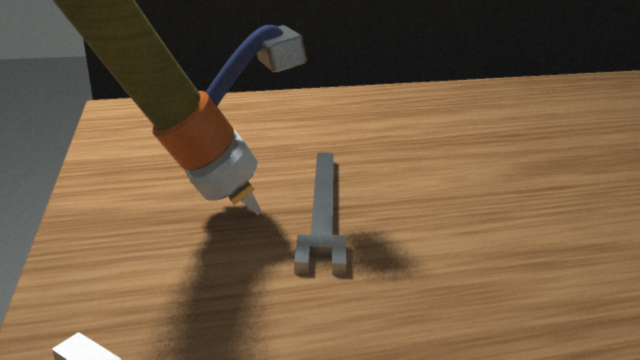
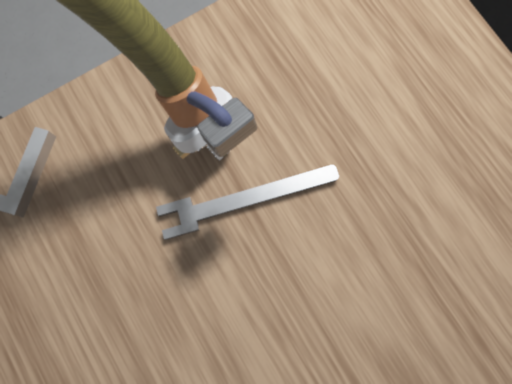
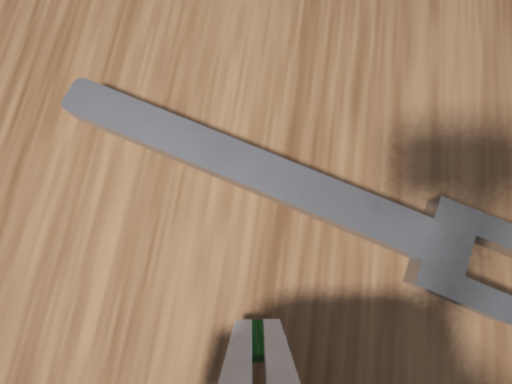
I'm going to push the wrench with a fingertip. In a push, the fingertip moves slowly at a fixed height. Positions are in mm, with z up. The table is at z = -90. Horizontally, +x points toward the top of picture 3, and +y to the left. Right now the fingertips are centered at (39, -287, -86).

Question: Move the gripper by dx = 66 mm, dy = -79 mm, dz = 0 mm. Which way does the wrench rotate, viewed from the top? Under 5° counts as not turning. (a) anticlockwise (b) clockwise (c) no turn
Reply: a
